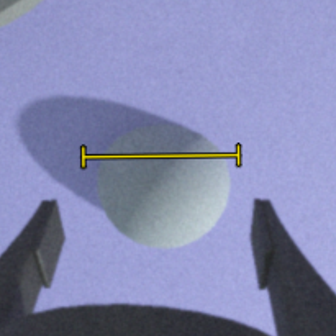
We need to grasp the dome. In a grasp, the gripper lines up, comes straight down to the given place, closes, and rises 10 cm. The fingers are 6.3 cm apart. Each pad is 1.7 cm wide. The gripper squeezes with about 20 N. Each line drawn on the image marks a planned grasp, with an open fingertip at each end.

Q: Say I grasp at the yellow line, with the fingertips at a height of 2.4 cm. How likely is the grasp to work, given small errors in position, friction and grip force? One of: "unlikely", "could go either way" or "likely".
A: unlikely
